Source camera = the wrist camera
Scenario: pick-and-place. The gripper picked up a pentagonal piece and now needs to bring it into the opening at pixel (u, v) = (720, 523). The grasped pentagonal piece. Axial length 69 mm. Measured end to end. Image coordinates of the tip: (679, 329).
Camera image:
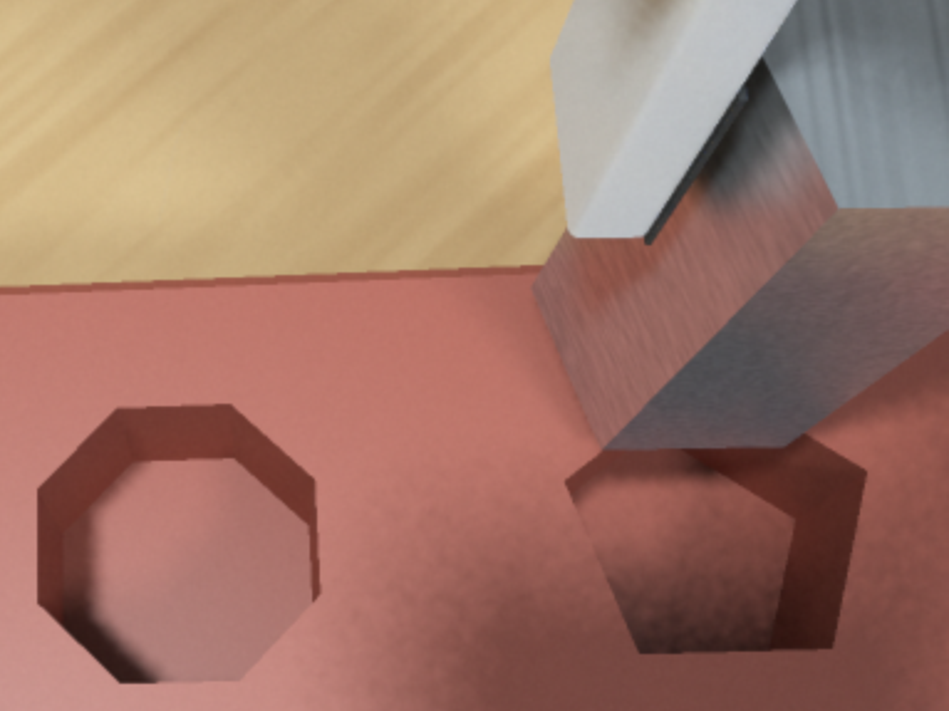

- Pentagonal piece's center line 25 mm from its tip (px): (752, 249)
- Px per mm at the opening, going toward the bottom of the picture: 8.5
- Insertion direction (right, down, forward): [0.06, 0.27, 0.96]
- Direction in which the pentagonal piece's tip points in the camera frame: [0.01, 0.28, 0.96]
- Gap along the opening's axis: 3.3 mm
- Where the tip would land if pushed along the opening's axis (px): (672, 338)
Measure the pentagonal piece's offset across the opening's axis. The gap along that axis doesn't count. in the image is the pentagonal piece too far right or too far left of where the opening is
too far left
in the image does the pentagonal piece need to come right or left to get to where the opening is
right
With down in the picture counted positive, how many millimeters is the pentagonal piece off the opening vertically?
-22.7 mm
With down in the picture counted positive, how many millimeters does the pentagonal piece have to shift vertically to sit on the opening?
22.7 mm
